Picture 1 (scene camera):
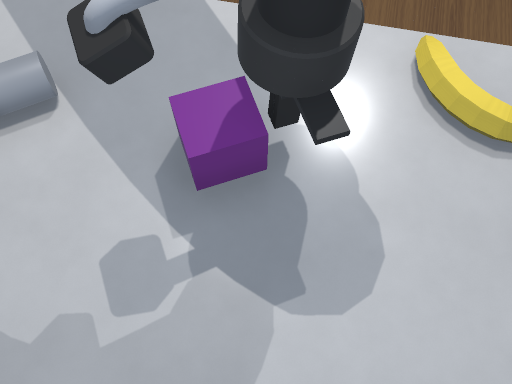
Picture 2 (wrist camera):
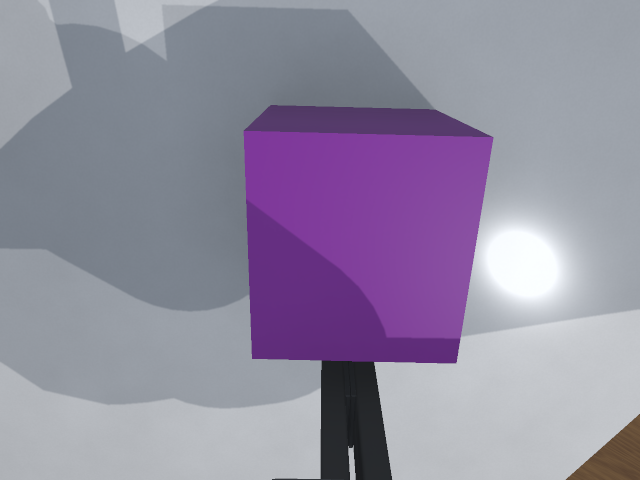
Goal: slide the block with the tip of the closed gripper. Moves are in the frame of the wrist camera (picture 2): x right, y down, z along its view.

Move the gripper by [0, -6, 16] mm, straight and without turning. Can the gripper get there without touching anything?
Yes

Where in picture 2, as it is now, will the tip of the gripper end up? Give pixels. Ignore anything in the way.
[343, 334]

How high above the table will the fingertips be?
9 mm
